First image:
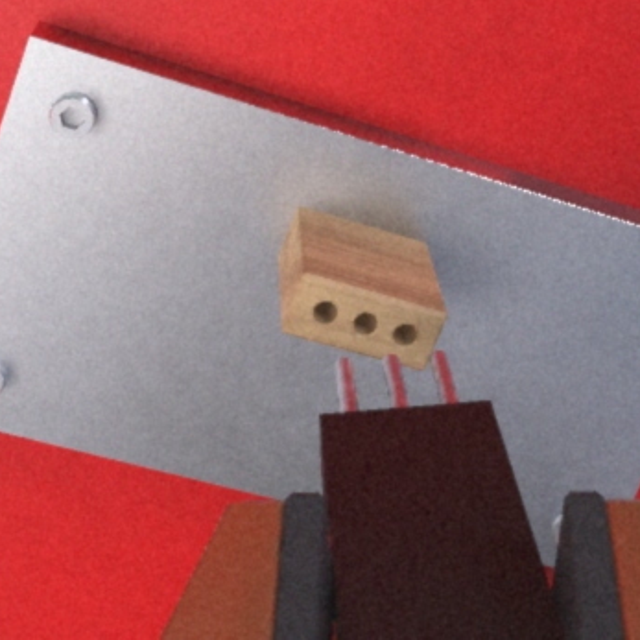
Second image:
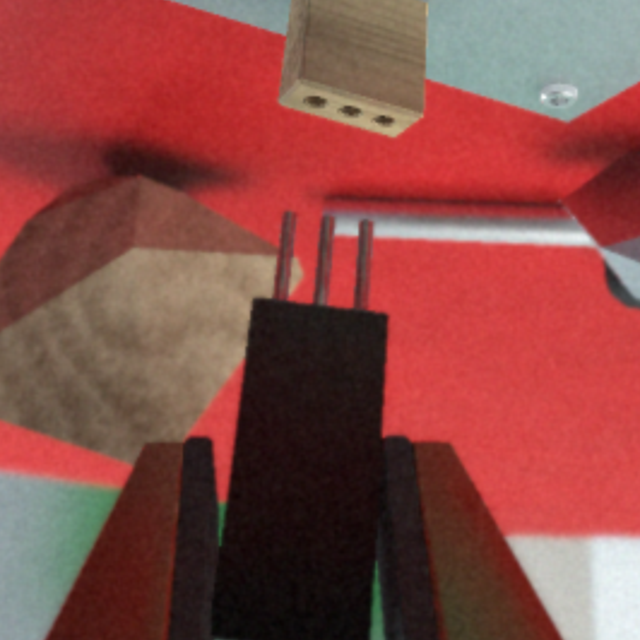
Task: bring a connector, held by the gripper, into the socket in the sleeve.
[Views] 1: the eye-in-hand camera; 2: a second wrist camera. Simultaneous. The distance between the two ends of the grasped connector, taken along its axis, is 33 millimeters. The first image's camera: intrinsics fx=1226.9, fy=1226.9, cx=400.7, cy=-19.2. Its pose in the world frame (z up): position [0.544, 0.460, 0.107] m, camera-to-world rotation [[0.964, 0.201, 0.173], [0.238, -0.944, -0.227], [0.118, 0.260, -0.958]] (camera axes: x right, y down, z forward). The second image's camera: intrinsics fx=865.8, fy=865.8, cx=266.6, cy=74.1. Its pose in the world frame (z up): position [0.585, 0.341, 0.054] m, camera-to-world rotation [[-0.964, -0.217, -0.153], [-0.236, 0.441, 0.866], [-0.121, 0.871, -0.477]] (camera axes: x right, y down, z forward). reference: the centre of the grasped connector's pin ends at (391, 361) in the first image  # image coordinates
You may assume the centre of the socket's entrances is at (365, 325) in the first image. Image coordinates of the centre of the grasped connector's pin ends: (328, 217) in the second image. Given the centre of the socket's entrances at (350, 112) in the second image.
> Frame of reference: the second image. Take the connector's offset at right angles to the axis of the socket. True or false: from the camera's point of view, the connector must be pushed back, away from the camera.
False
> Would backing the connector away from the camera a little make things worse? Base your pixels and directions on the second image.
Yes
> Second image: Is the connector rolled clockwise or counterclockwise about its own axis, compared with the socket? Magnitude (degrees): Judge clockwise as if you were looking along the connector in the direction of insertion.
counterclockwise, 22°
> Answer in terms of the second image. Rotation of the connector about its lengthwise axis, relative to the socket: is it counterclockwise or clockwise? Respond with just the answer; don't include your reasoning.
counterclockwise
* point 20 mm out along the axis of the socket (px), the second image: (331, 328)
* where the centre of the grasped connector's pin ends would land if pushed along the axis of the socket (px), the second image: (337, 122)
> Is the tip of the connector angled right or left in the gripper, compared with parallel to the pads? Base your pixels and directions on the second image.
right
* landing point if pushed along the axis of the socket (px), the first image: (378, 296)
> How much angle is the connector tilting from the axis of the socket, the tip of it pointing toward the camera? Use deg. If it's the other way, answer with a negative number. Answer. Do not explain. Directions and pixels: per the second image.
-1
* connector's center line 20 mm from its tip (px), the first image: (429, 556)
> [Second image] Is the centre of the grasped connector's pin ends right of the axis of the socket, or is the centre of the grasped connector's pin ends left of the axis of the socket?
left
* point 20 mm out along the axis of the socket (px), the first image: (393, 485)
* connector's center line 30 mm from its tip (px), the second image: (292, 601)
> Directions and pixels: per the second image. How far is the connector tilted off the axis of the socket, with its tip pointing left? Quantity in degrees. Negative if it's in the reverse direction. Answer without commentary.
0
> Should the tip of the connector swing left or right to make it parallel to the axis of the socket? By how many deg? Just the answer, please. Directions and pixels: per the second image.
0°
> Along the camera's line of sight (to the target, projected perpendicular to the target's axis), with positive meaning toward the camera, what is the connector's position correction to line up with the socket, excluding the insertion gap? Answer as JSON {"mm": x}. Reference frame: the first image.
{"mm": -2.4}
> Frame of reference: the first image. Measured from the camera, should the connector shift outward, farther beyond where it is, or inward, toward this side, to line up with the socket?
Outward
